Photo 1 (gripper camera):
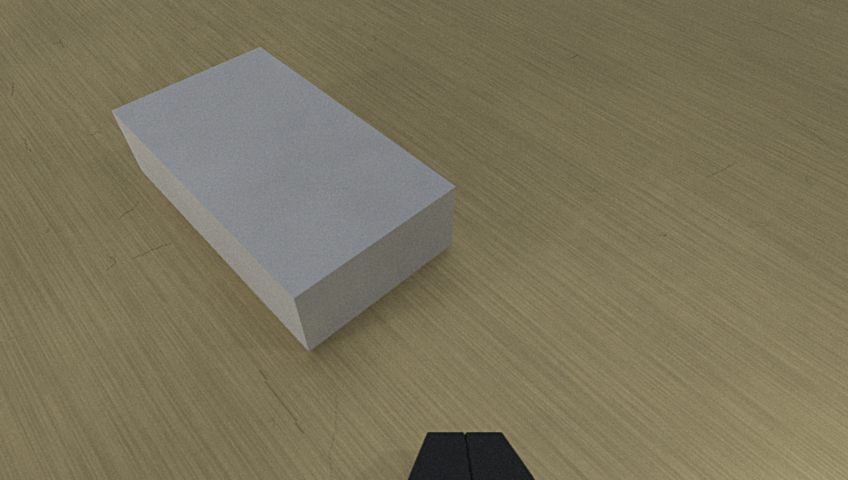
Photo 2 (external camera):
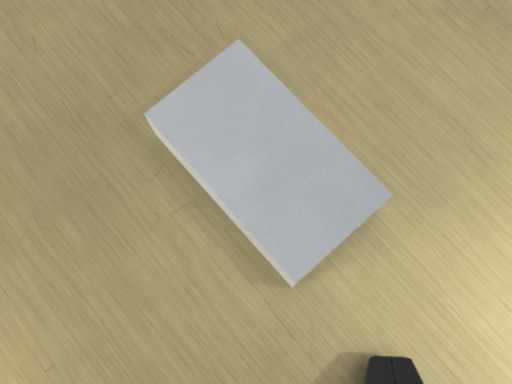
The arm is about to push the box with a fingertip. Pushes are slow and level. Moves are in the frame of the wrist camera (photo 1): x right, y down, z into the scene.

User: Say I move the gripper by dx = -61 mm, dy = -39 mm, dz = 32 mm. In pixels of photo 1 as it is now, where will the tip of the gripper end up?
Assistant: (227, 265)

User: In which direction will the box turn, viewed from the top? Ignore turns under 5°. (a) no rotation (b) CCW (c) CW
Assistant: c
